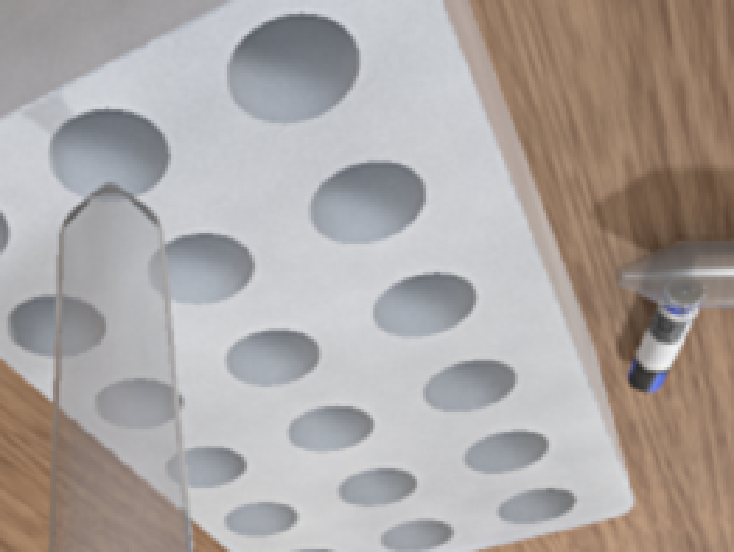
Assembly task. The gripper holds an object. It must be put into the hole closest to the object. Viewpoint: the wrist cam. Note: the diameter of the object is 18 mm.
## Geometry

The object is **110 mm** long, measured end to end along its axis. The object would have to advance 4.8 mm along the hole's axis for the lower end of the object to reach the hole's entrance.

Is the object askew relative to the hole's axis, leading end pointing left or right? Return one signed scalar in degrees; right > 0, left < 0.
-0.6
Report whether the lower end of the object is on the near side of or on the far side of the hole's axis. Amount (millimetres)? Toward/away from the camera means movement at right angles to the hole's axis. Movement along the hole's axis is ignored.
far side, 4.0 mm
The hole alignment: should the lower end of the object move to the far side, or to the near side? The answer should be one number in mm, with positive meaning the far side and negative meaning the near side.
-4.0
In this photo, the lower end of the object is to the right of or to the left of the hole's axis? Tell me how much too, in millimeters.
right, 0.1 mm
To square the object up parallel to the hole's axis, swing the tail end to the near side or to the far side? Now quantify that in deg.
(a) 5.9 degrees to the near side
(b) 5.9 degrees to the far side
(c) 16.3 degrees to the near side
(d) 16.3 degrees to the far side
d
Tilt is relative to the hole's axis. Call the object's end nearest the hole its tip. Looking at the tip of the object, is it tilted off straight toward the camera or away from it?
Away
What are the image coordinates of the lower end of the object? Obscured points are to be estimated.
[110, 193]
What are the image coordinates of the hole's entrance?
[109, 157]
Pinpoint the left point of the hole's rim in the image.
[48, 157]
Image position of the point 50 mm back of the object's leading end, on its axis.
[115, 366]
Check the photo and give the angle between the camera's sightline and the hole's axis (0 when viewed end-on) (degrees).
43.7 degrees
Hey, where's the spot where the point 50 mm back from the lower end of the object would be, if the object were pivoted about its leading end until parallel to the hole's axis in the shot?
[112, 429]
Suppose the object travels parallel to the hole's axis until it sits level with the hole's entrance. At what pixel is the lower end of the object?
[110, 174]
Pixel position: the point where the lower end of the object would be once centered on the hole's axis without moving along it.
[109, 177]
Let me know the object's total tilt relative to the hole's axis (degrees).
16.3 degrees
